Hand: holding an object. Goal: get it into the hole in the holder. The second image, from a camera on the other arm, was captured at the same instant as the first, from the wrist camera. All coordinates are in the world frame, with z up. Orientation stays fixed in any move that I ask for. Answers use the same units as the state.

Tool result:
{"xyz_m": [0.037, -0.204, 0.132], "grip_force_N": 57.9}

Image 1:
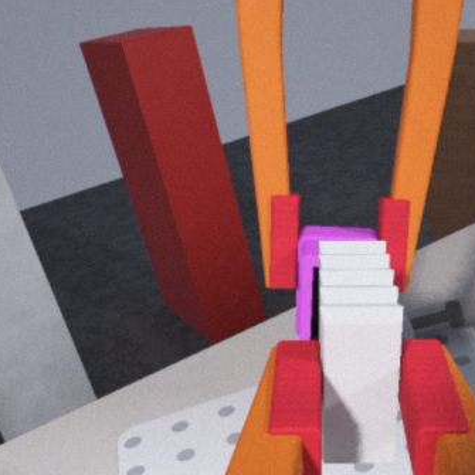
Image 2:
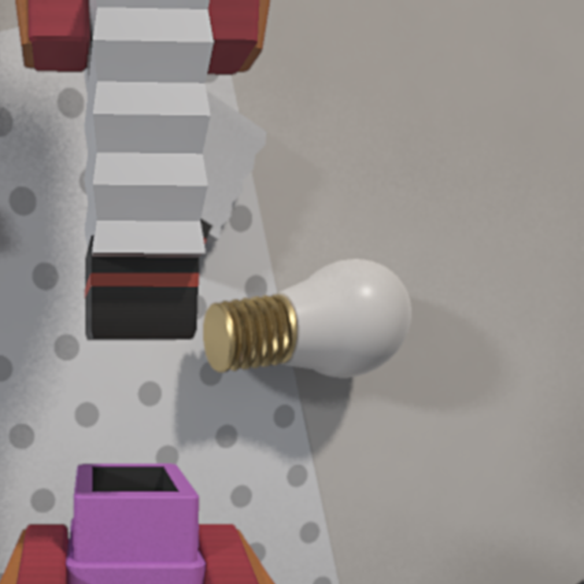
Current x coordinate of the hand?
0.037
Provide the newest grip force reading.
57.9 N
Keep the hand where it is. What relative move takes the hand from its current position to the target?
[0.000, 0.000, 0.000]
